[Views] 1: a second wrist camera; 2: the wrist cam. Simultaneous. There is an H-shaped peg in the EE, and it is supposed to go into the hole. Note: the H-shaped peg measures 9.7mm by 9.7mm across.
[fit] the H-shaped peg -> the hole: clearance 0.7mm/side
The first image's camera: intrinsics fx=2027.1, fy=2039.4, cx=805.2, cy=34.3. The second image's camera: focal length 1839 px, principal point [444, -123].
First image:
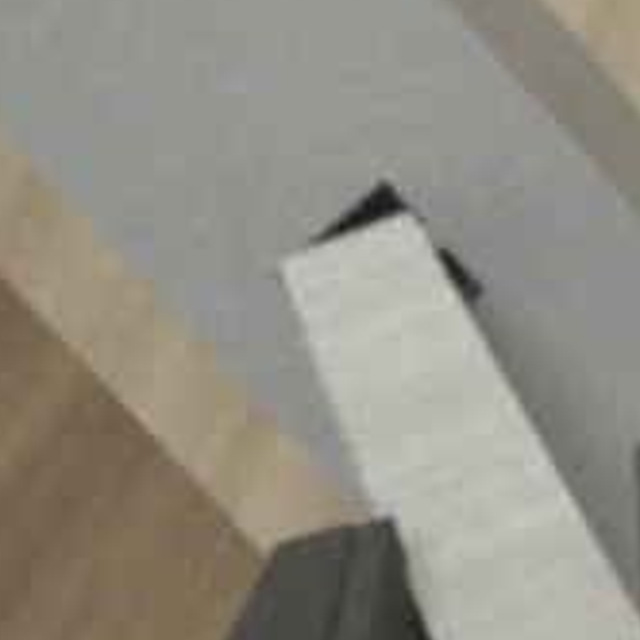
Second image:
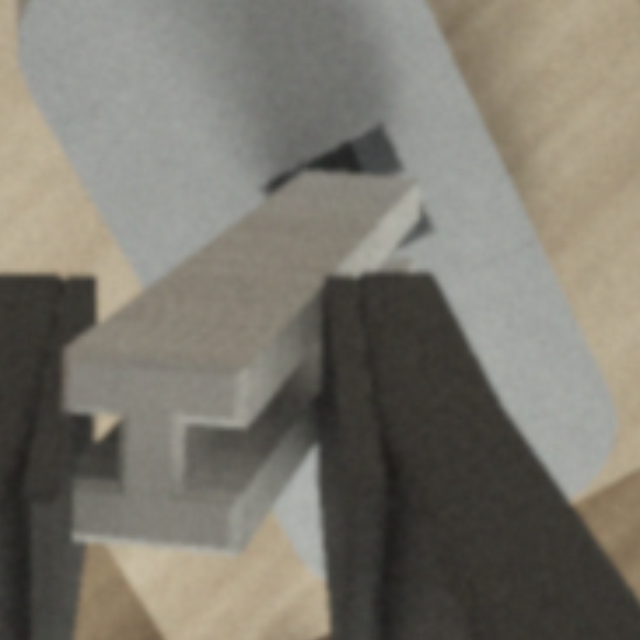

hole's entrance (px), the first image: [380, 285]
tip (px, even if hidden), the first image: [362, 289]
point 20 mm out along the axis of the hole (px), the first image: [307, 378]
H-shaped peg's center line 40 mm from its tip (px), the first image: [517, 615]
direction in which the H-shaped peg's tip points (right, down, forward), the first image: [-0.40, -0.34, 0.85]
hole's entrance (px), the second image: [348, 208]
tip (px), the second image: [360, 232]
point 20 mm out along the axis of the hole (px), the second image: [398, 334]
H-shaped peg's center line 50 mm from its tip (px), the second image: [198, 402]
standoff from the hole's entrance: 3.0 mm
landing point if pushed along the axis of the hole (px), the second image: [354, 215]
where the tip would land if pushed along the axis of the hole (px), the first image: [371, 277]
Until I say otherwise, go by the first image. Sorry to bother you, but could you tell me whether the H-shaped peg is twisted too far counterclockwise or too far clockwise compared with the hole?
Clockwise
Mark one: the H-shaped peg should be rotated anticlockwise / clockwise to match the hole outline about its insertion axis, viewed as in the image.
anticlockwise
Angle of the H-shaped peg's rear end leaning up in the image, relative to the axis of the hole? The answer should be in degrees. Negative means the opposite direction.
-11
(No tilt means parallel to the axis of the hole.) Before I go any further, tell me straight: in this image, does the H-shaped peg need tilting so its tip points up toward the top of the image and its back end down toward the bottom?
No
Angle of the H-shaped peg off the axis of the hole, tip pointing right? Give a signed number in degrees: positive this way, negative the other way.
-25
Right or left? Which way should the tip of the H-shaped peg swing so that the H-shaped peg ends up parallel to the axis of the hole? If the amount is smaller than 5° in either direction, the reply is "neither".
right
